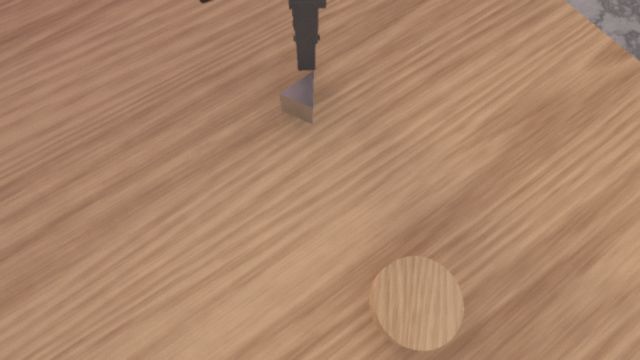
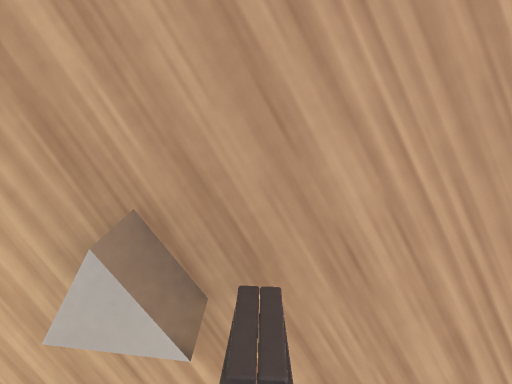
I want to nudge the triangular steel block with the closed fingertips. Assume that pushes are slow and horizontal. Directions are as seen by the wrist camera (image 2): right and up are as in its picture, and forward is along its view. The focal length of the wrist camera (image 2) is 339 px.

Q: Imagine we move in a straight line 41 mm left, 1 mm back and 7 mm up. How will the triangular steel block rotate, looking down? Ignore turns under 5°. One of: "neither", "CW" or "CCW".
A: CW
